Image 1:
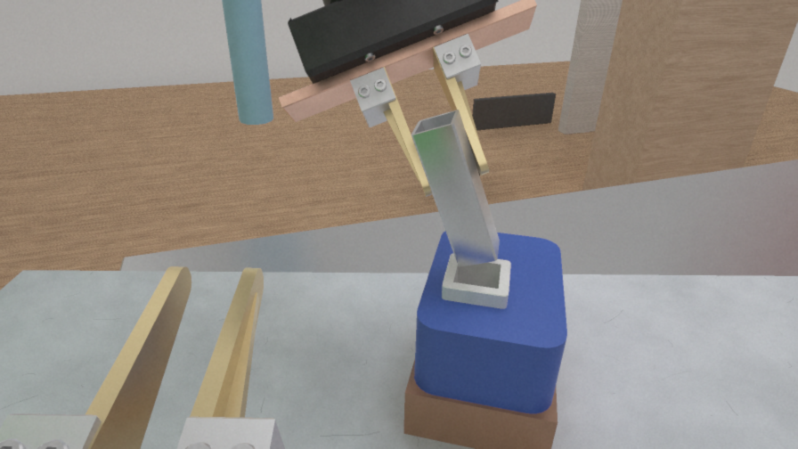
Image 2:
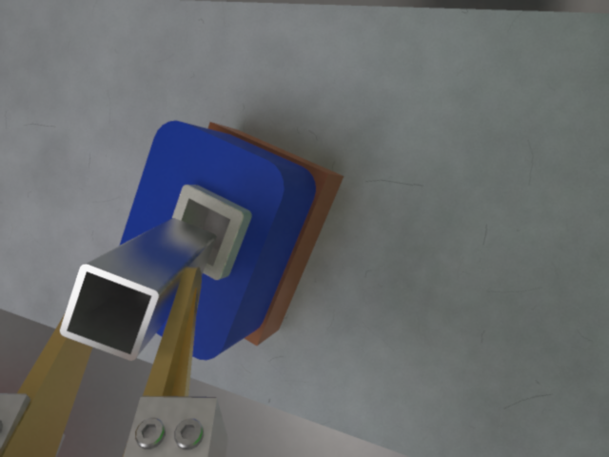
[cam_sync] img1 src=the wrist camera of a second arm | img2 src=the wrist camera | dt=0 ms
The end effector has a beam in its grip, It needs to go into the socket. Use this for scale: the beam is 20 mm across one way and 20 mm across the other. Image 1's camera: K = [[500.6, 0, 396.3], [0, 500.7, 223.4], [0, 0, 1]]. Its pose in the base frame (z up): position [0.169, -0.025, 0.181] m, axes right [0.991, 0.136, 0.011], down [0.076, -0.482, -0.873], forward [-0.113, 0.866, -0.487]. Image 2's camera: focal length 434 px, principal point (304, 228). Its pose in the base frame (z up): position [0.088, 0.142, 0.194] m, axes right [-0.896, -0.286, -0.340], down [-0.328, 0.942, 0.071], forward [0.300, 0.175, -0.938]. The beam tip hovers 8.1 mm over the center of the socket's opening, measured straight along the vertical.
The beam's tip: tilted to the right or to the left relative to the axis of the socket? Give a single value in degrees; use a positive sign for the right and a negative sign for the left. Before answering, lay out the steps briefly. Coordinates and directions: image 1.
Tip at (479, 252)
50 mm back along its center line: (449, 165)
If it were straight, that would be at (489, 161)
The difference has a component of 38.5 px to the left
At about 2.17 px/mm, that's 38.5 / 2.17 = 17.7 mm
Its tail end leans asin(17.7 / 50) = 21° that way, so its tip points to the right
=> +21

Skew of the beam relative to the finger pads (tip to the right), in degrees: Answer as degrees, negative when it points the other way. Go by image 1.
0

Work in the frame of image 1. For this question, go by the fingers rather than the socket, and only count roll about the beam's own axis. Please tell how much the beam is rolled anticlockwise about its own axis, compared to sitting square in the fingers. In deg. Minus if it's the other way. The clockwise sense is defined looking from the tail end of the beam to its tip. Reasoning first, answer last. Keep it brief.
Across its tip, its midline runs from (460, 256) to (498, 249)
Square in the fingers, that would run from (460, 259) to (497, 245)
So it's rolled about 21° clockwise
=> -21

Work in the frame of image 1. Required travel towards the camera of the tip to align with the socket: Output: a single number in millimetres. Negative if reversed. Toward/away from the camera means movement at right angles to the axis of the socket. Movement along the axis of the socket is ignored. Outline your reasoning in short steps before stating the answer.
Image 1: tip at (479, 252), socket at (477, 273)
Image 2: tip at (186, 248), socket at (200, 232)
Let g be the gap along the axis, d the offset away from image 1's camera, and s the offset to the right in image 1
s ≈ -0.4 mm
In image 1 it looks 10.2 mm out along the axis: 0.83 g + 0.56 d = 10.2
In image 2 it looks 5.6 mm across the axis (down is positive): 0.87 d - 0.5 s = 5.6
Solving: g = 8.1 mm, d = 6.2 mm
=> +6.2
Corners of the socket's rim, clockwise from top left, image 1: (459, 258), (501, 264), (498, 288), (453, 282)
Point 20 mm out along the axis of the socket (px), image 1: (481, 239)
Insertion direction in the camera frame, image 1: [-0.01, 0.87, 0.49]
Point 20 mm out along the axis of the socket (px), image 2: (171, 236)
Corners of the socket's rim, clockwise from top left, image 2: (188, 198), (230, 219), (213, 266), (172, 244)
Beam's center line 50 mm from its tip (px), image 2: (141, 286)
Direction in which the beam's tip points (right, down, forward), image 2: [0.00, -0.18, 0.98]
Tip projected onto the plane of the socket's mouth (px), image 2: (197, 245)
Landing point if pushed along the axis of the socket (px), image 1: (477, 266)
